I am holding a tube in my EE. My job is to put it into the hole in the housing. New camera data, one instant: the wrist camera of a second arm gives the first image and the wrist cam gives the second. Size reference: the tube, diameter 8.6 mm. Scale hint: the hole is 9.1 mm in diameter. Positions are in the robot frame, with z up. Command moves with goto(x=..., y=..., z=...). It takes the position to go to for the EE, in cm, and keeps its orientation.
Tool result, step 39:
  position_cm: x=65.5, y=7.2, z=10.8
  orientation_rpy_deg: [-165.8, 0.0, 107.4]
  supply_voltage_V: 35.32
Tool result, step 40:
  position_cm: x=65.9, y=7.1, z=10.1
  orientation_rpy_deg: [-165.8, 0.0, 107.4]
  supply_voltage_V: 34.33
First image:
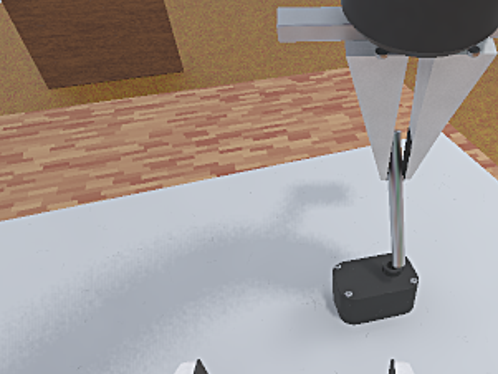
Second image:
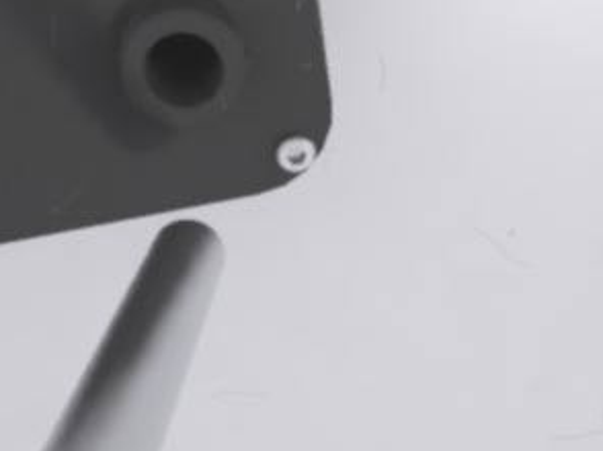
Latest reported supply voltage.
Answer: 34.33 V
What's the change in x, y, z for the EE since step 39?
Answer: x=0.4, y=-0.1, z=-0.7
